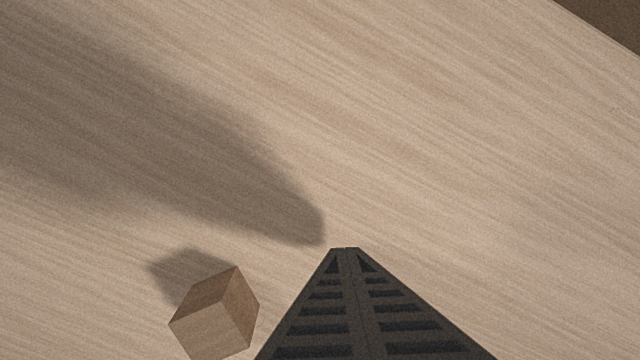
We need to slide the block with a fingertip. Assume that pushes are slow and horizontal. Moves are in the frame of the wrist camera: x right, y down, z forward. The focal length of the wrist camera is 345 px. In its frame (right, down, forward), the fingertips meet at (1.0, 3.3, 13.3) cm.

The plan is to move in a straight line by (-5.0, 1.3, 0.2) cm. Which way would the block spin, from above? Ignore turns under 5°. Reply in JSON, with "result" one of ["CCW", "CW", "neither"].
{"result": "CCW"}
